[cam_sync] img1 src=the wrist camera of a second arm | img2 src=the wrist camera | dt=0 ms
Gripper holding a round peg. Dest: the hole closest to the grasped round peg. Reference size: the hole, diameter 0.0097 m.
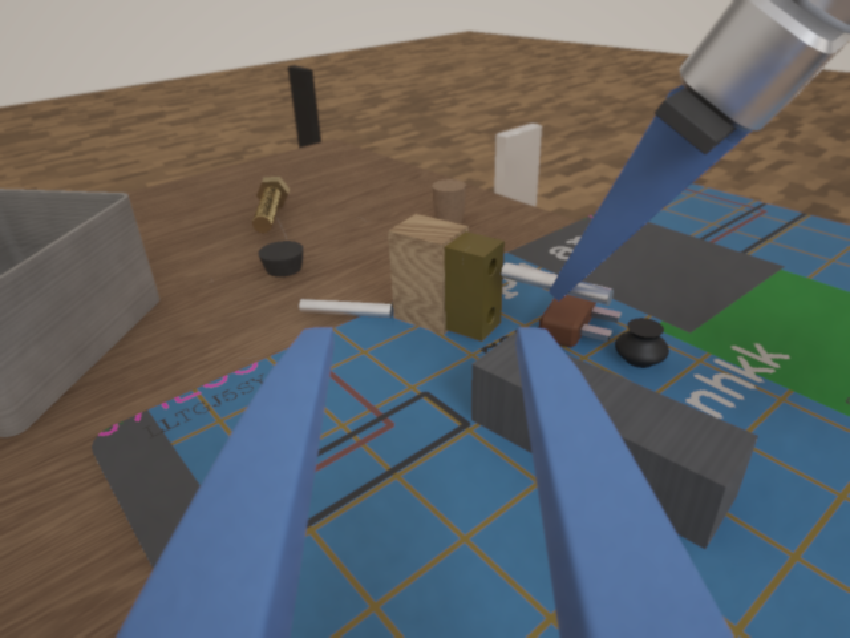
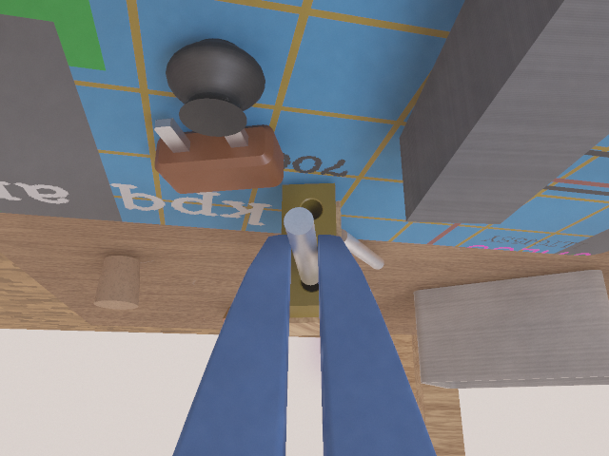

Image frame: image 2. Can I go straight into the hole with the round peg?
Yes. It's lined up and straight, so push it straight in.
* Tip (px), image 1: (505, 270)
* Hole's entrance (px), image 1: (492, 267)
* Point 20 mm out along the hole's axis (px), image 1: (525, 275)
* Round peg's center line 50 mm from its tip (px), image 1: (591, 292)
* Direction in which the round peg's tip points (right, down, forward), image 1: [-0.83, -0.27, 0.49]
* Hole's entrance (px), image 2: (311, 279)
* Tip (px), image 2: (310, 274)
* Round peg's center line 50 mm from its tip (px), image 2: (301, 232)
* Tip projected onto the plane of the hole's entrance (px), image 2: (311, 279)
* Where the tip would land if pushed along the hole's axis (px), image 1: (492, 267)
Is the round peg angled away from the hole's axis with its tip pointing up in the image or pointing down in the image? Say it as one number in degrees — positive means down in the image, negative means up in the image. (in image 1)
+0.4
